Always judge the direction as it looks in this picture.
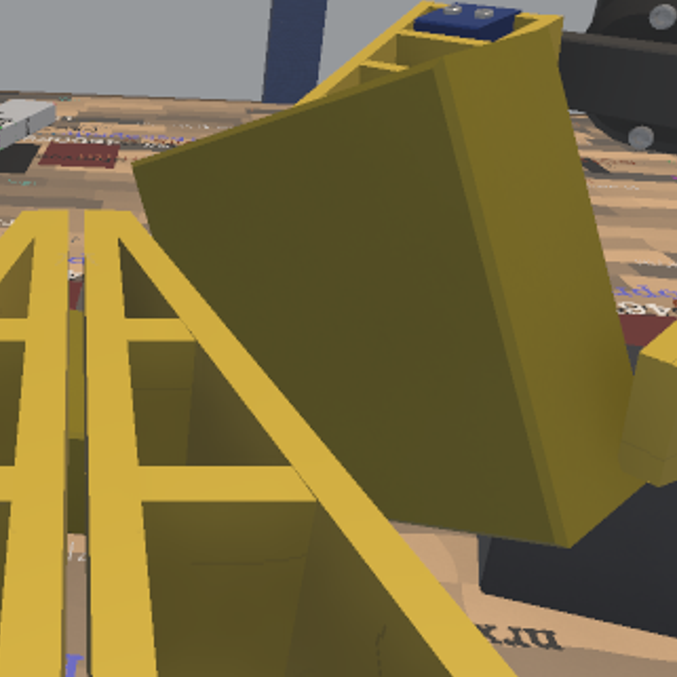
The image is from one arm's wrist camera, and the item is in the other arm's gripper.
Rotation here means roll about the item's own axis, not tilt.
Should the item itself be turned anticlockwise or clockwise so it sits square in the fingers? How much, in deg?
clockwise, 24.4°
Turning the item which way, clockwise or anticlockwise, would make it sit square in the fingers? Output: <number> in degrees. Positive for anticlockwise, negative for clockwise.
-24.4
